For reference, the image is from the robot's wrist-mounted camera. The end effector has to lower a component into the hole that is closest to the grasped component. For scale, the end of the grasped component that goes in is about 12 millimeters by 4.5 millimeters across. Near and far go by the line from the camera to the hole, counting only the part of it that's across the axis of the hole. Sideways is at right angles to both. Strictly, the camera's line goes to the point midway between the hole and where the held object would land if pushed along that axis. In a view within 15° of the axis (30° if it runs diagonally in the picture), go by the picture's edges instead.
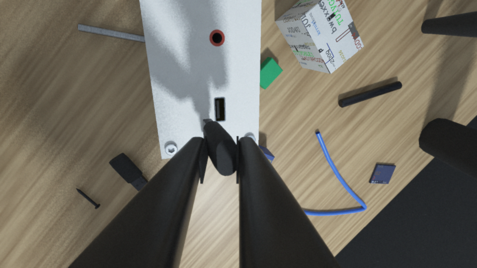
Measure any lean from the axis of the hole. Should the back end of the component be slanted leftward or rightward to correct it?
It should be slanted leftward.
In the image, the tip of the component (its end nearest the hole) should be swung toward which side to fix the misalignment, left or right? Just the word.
right
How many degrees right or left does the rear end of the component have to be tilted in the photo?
4° left.
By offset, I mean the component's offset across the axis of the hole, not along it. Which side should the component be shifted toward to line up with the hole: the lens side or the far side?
the lens side
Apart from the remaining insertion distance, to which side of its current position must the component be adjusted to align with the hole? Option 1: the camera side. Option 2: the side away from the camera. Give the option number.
1
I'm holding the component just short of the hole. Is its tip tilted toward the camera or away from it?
Away from the camera.
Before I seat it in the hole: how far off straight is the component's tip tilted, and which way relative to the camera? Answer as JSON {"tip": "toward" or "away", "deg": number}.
{"tip": "away", "deg": 2}
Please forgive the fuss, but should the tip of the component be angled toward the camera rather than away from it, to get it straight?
Yes
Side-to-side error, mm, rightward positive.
-10.7 mm
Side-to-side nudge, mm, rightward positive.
10.7 mm
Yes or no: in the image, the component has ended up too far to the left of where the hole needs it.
Yes
